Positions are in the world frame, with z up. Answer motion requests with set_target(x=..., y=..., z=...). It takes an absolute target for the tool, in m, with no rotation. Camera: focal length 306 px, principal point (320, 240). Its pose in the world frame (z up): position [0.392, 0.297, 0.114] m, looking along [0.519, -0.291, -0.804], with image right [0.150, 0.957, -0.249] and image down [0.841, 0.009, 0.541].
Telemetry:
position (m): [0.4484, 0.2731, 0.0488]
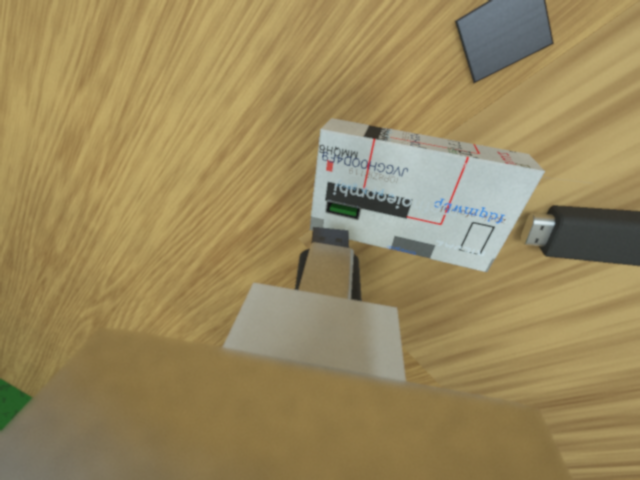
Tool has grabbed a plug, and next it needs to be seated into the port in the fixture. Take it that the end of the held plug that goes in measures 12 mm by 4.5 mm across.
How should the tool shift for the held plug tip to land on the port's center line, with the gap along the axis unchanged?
set_target(x=0.4464, y=0.2752, z=0.0488)
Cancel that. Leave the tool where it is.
set_target(x=0.4484, y=0.2731, z=0.0488)
